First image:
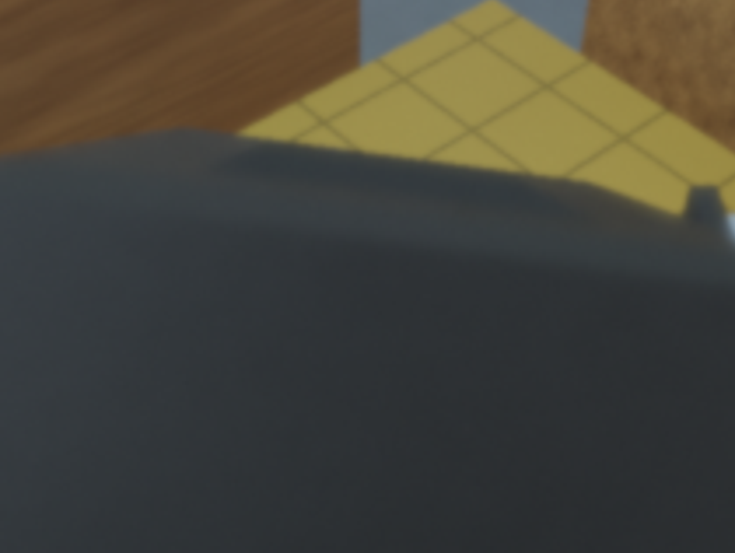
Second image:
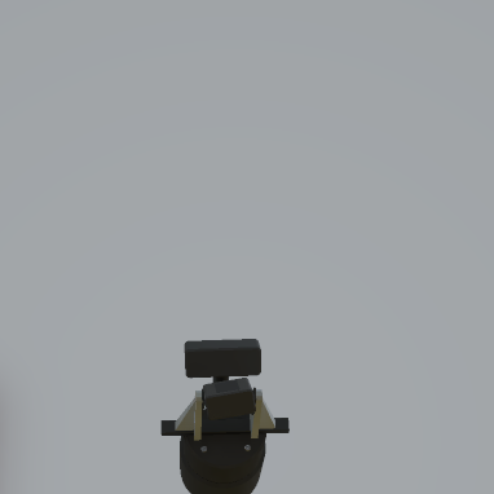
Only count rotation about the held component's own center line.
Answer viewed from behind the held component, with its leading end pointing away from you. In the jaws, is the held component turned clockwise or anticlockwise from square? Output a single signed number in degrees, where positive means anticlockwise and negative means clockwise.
-9

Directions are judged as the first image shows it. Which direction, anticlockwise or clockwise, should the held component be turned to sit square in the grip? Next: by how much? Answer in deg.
anticlockwise, 9°

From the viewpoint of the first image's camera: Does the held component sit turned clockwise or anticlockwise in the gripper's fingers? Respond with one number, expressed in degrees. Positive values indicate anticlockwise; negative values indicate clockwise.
-9

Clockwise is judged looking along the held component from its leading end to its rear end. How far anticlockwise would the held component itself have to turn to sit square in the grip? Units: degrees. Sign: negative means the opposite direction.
-9
